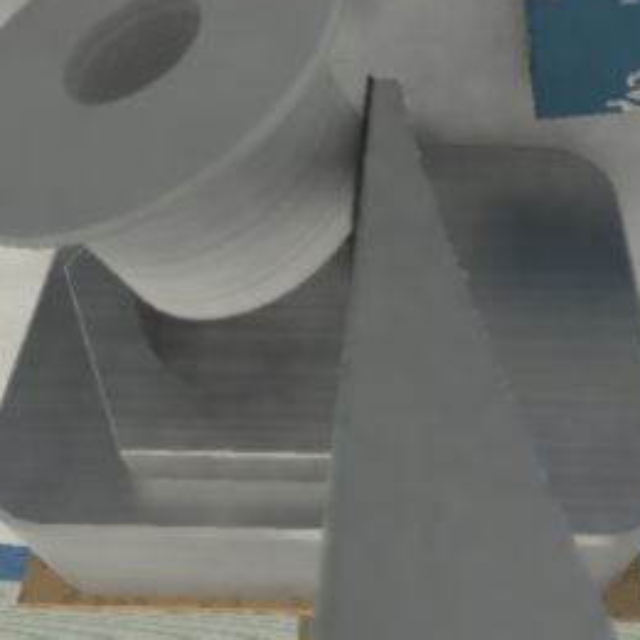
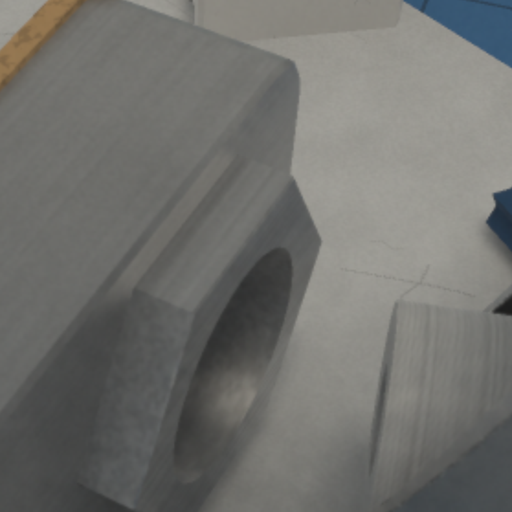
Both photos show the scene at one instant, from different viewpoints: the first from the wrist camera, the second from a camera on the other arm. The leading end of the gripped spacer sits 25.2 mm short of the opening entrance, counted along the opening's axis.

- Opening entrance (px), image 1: (265,270)
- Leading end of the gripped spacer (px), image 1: (245,191)
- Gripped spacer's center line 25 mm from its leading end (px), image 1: (153,73)
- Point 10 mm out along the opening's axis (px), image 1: (258,236)
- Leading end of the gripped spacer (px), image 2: (378,420)
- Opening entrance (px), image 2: (234,366)
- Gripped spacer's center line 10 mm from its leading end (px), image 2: (442,430)
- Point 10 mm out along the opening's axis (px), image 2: (290,390)
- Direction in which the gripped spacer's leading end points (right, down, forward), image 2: [-0.98, -0.15, 0.15]
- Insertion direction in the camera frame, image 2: [-0.85, -0.38, 0.36]
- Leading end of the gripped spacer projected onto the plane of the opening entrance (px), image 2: (235,358)
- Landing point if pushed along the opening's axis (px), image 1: (264,282)
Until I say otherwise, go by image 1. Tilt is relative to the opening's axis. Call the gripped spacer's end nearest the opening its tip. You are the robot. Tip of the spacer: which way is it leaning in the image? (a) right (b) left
a
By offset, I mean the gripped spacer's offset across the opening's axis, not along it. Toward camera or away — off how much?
2 mm toward the camera.
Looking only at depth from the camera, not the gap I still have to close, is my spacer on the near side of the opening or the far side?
It's on the near side.
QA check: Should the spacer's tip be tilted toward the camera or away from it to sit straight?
The tip should be tilted 7° away from the camera.
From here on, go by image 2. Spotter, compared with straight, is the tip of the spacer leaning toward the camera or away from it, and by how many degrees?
Toward the camera, 13°
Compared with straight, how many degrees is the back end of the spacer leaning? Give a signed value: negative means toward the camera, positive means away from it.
+13°
